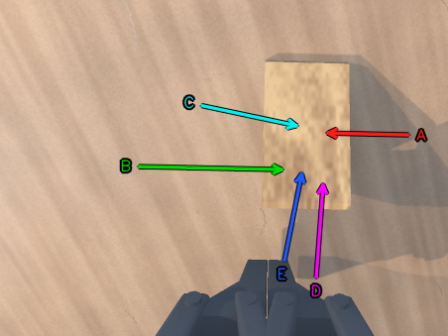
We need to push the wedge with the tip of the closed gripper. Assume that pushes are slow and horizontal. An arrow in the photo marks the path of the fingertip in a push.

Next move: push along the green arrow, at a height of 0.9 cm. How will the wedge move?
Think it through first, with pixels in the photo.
The push goes from (139, 166) to (281, 169).
In the photo, it goes mostly right.
The center of mass is at (304, 143).
The push's line passes below the center of mass.
Pushing right, below the center of mass, turns it counterclockwise.
Answer: It slides, and turns counterclockwise by about 25° (seen from above).
